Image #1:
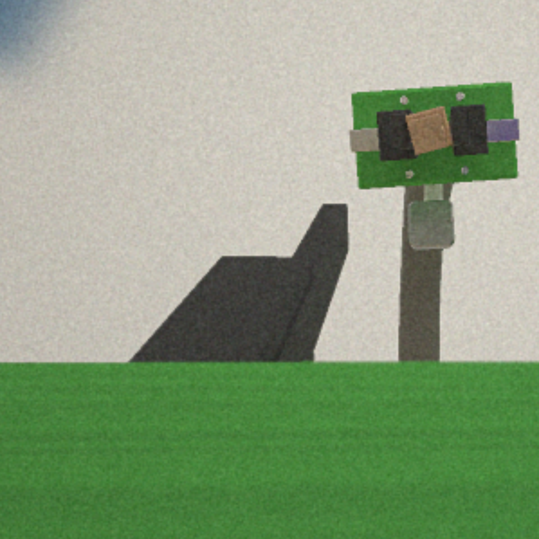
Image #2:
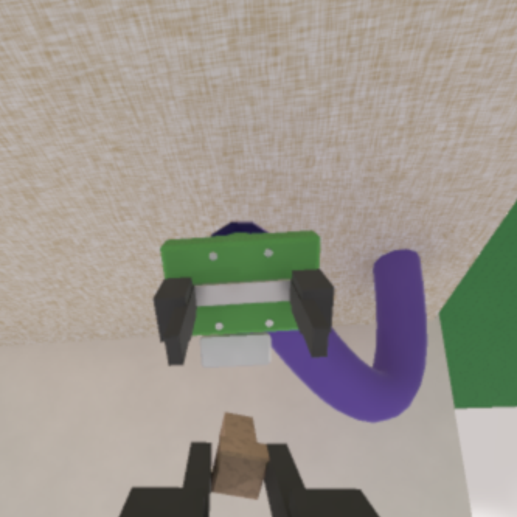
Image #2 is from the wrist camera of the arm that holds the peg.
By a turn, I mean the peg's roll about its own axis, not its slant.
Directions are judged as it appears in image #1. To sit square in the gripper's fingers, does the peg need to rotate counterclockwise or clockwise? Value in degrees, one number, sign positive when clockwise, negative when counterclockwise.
+11

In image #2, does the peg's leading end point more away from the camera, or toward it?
Away

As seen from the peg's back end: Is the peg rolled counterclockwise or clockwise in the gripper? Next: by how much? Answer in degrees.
Clockwise, 11 degrees

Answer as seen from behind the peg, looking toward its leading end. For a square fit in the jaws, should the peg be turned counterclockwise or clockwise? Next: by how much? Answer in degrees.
Counterclockwise, 11 degrees
